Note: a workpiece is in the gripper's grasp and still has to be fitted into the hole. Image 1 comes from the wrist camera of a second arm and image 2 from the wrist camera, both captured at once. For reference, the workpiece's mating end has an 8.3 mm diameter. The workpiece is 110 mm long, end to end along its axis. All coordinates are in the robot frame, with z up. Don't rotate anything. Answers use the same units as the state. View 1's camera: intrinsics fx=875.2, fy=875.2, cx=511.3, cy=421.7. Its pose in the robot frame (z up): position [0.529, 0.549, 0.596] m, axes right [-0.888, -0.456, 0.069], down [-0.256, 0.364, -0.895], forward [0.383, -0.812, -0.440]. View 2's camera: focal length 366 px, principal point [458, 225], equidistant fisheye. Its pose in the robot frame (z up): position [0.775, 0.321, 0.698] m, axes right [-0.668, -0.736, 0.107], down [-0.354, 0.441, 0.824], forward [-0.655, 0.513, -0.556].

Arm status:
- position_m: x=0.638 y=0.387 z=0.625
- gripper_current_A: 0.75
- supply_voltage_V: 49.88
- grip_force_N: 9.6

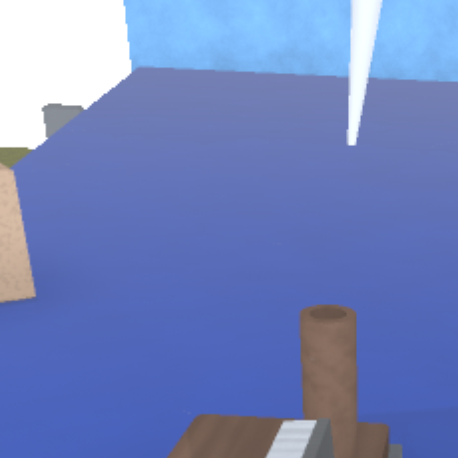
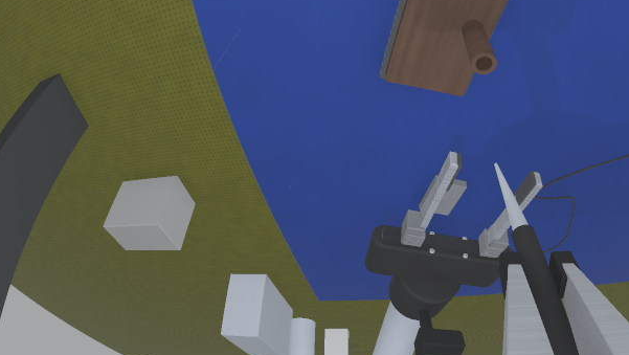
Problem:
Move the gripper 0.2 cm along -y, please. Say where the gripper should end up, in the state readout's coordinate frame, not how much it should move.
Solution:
x=0.638 y=0.385 z=0.625
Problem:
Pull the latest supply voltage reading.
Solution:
49.88 V
